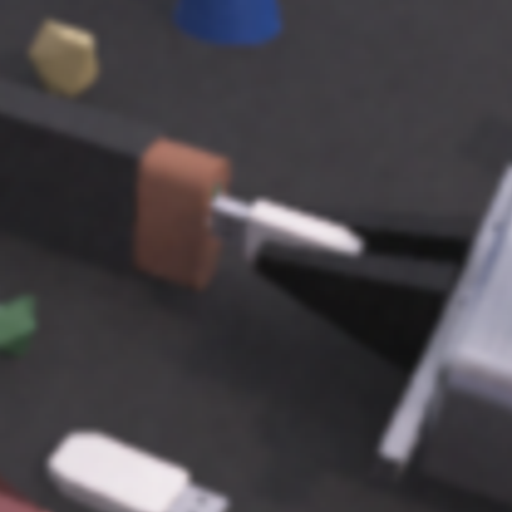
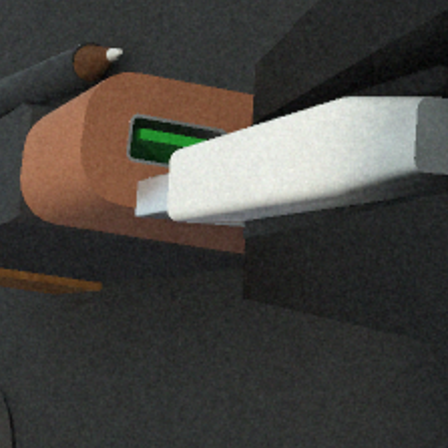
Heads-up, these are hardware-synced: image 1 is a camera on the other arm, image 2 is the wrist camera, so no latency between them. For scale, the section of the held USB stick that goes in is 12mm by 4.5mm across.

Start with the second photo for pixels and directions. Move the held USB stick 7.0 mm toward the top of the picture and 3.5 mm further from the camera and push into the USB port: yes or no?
No. Twist the held USB stick 4.7° clockwise, as seen from its rear end. Then make that move, and slide it straight in.
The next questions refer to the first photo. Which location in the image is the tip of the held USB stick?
[214, 217]
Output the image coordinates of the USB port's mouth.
[215, 201]
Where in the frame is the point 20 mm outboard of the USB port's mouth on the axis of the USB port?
[278, 221]
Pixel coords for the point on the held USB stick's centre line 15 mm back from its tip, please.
[261, 233]
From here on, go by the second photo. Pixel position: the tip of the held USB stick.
[180, 202]
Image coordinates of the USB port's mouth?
[177, 145]
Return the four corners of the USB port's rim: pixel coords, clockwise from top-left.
[133, 116], [225, 133], [220, 173], [128, 157]
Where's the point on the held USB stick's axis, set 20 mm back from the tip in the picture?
[283, 181]
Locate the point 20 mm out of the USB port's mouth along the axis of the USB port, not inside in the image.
[277, 108]
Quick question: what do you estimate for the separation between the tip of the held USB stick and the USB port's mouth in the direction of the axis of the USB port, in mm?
2.9 mm
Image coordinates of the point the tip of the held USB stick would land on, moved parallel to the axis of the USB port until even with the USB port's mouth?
[168, 205]
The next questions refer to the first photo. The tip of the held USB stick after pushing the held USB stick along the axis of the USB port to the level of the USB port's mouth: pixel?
[204, 214]
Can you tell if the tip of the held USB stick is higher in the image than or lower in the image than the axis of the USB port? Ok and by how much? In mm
lower, 4.4 mm
